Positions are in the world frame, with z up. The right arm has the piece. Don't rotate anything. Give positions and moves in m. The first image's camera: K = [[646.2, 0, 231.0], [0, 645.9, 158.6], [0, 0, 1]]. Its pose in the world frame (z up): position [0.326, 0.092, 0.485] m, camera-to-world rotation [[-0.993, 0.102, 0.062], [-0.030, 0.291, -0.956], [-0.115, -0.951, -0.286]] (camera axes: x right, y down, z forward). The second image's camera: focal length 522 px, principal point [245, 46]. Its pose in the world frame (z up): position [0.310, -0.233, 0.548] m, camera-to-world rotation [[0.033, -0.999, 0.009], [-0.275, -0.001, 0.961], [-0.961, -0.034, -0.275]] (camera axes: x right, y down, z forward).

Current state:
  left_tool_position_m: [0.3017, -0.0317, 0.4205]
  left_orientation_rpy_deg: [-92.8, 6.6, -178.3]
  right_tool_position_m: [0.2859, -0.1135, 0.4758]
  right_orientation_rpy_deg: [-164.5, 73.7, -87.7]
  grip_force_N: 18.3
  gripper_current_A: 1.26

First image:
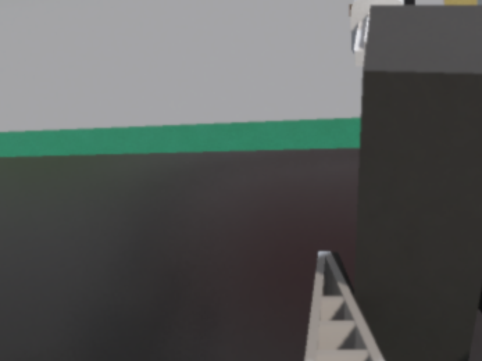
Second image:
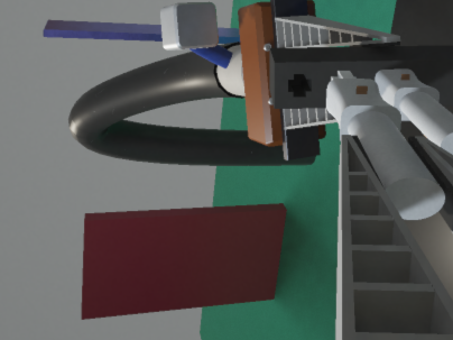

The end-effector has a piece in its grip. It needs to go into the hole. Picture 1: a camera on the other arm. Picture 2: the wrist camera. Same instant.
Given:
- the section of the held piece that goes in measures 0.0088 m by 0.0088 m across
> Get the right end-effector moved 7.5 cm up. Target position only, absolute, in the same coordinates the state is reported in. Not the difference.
[0.2859, -0.1135, 0.5508]
